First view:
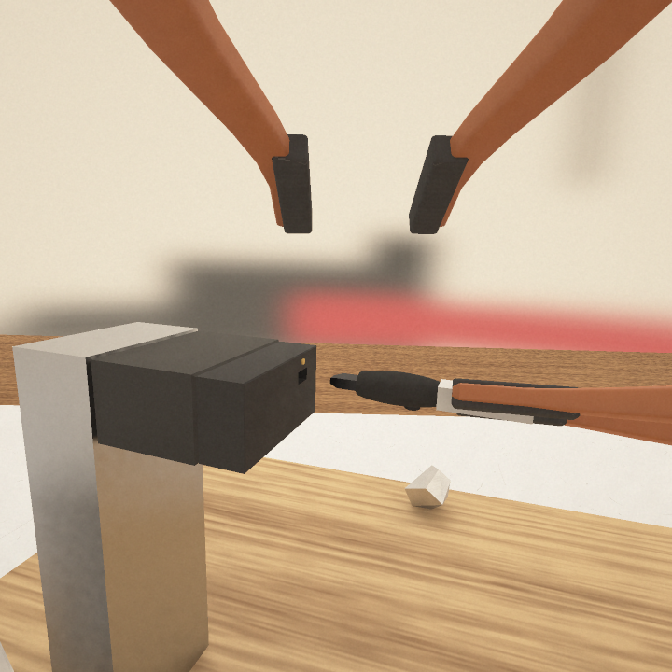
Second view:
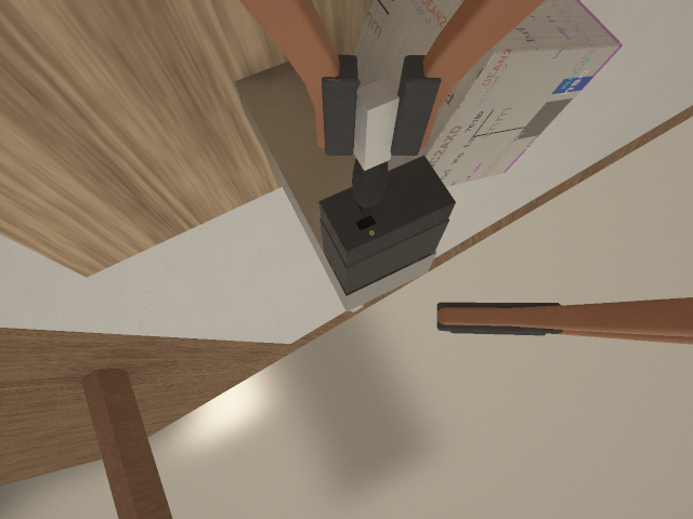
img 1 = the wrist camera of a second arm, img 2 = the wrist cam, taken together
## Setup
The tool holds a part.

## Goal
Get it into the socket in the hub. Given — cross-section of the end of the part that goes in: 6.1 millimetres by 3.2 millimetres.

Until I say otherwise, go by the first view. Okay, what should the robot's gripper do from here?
It's lined up and straight, so slide it straight in.
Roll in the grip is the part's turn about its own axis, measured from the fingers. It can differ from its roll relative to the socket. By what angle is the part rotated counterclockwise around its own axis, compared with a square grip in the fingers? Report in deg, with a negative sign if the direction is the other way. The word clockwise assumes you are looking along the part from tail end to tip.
26
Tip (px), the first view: [331, 379]
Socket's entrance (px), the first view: [302, 375]
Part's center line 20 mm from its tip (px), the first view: [394, 387]
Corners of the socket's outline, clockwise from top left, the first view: [298, 372], [306, 367], [306, 379], [298, 384]
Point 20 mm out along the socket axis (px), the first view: [361, 383]
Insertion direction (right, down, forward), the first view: [-0.94, -0.09, 0.33]
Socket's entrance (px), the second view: [365, 222]
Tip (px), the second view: [367, 210]
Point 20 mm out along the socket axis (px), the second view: [367, 196]
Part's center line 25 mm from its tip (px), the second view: [370, 172]
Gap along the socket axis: 10.2 mm
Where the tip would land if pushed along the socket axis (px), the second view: [366, 223]
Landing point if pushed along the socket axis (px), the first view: [302, 375]
